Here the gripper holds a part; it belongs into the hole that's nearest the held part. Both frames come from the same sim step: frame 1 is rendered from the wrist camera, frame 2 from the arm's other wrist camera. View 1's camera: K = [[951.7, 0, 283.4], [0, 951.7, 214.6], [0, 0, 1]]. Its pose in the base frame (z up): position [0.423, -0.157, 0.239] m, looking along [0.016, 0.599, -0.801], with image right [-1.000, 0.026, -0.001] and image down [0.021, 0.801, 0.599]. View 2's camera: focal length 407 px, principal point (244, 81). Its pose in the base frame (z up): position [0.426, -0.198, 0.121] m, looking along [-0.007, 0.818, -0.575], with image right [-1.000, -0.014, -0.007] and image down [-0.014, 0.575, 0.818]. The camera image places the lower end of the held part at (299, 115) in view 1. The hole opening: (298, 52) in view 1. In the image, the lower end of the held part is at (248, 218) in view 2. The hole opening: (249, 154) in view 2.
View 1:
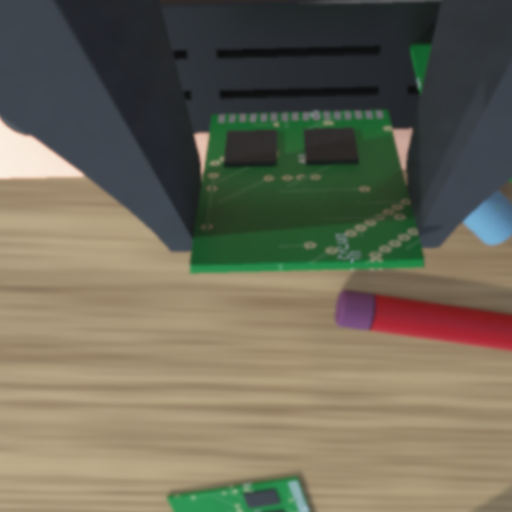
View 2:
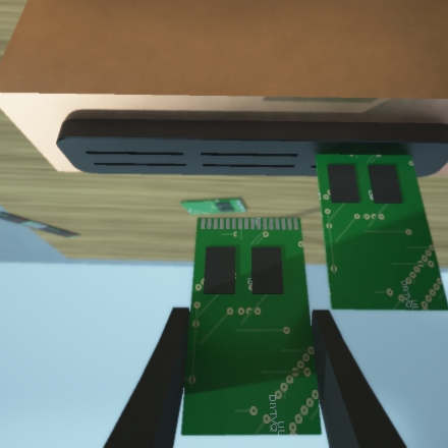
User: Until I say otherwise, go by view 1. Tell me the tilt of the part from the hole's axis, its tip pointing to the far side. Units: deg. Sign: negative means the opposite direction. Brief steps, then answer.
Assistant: If it were straight, the part would be seen about 31° from end-on
It's seen about 24° from end-on
Its rear end leans 31 - 24 = 7° to the near side, so its tip points to the far side
So: 7
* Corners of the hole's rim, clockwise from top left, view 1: (216, 49), (380, 45), (380, 54), (216, 58)
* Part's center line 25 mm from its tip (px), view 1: (302, 175)
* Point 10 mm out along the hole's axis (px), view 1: (298, 75)
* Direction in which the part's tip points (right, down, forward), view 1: [-0.01, -0.49, 0.87]
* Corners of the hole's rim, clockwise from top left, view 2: (200, 152), (298, 153), (297, 156), (200, 155)
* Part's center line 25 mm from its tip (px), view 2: (249, 302)
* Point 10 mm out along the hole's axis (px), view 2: (249, 181)
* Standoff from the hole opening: 21.5 mm
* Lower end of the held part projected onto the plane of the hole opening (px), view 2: (249, 157)
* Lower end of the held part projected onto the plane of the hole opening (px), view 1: (298, 63)
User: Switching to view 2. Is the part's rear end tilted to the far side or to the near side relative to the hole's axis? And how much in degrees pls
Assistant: 7° to the near side
